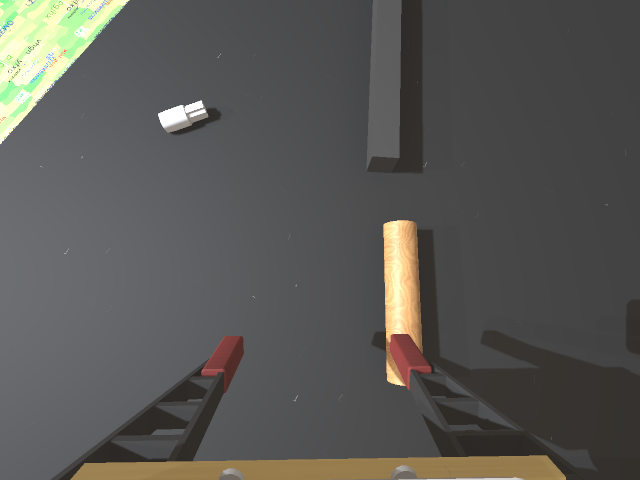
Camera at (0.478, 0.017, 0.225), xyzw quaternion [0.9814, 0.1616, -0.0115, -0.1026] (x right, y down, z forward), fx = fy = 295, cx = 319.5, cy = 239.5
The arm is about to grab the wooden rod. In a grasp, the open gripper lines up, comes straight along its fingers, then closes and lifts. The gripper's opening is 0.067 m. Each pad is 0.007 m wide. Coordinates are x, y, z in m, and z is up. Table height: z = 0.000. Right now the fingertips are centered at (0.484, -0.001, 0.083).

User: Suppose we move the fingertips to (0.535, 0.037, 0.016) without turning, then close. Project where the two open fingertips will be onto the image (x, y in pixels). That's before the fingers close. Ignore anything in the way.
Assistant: (355, 301) and (451, 300)

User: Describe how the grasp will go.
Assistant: It's held firmly, and lifts cleanly.

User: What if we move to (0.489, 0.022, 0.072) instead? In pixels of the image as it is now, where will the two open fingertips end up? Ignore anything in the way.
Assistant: (276, 299) and (407, 298)

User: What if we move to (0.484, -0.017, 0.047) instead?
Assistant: (249, 362) and (367, 361)
